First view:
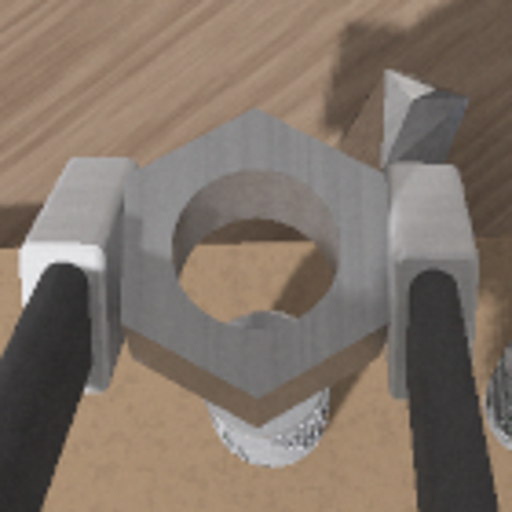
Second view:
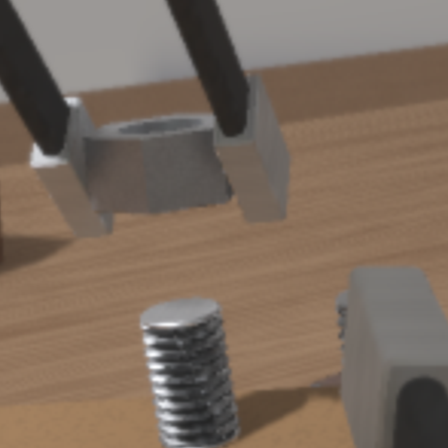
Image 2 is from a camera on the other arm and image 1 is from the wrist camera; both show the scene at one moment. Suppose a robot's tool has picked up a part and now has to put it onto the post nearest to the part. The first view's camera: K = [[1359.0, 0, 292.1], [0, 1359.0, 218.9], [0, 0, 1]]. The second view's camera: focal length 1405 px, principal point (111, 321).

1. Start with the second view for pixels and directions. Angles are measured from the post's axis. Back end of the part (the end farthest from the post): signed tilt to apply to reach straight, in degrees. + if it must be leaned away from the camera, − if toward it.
-2°
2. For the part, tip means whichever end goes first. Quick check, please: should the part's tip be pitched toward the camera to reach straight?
No
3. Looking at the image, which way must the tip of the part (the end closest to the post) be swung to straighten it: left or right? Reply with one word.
right
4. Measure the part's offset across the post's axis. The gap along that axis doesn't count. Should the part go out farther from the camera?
No
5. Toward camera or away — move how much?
4.5 mm toward the camera.
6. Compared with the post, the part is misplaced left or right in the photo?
Right
